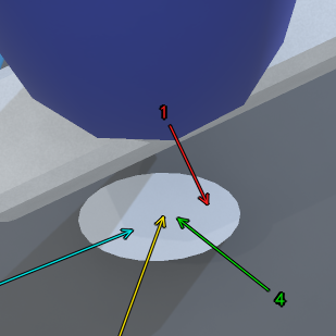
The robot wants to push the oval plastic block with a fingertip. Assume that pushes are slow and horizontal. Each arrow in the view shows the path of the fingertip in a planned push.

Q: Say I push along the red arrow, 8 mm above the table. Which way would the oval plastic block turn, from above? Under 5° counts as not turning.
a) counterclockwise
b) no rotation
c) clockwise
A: c

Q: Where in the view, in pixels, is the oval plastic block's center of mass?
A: (160, 218)

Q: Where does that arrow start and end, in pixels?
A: From (170, 125) to (207, 203)
